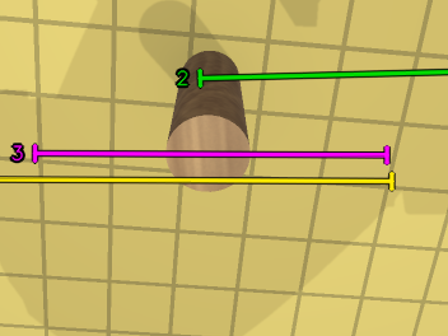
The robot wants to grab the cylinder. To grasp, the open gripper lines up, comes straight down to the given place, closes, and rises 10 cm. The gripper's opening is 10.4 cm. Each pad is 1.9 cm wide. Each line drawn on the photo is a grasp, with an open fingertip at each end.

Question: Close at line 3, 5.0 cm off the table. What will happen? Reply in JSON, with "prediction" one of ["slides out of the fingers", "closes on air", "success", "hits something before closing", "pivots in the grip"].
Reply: {"prediction": "success"}
